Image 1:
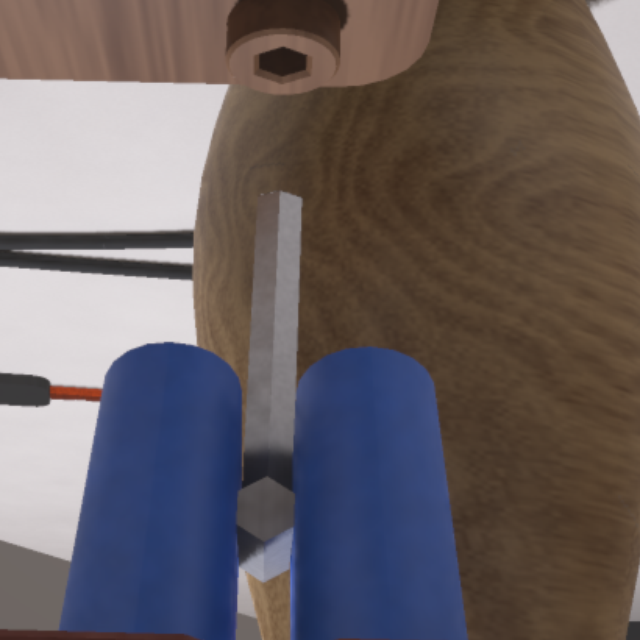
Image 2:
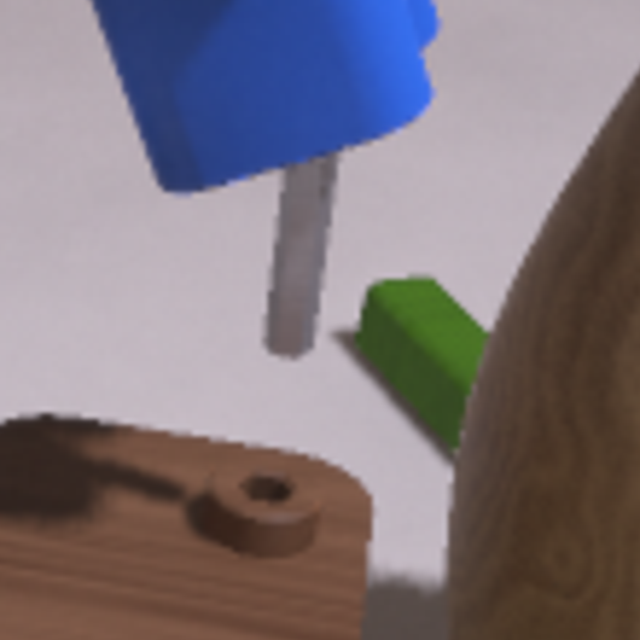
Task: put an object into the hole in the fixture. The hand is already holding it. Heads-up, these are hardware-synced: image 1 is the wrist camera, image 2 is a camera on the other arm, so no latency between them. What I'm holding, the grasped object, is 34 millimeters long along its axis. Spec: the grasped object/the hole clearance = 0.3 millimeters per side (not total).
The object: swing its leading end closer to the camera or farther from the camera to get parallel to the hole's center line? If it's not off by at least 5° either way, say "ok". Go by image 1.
ok
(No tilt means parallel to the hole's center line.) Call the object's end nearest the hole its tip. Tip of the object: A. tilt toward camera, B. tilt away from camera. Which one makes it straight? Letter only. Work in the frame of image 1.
A
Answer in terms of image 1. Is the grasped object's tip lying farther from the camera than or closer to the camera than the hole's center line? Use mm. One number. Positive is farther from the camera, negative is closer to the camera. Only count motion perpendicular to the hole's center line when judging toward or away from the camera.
-1
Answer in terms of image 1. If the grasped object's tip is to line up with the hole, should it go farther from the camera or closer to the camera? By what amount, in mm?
Farther, 1 mm
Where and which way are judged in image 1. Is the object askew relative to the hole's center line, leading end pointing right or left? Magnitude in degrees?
Right, 1°
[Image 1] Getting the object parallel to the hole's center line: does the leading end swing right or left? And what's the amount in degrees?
Left, 1°
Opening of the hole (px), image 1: (282,65)
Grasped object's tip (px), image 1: (279,201)
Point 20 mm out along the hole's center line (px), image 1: (278,252)
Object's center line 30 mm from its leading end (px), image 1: (265,527)
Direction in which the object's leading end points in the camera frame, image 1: [0.04, -0.88, 0.47]
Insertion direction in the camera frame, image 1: [0.02, -0.91, 0.41]
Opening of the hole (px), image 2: (266,485)
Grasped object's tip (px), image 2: (287,349)
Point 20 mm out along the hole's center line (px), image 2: (303,303)
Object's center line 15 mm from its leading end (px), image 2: (306,201)
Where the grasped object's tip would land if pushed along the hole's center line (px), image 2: (260,484)
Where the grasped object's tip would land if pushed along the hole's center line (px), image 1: (282,62)
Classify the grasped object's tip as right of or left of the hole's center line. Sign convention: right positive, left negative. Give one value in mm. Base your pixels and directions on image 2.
-1
